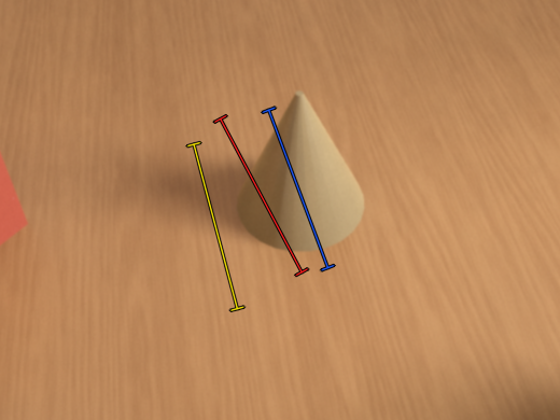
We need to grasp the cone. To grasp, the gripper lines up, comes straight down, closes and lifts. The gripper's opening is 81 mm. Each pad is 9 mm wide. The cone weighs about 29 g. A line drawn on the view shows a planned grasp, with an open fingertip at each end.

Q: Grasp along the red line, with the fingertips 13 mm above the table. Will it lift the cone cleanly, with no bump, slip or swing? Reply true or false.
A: false
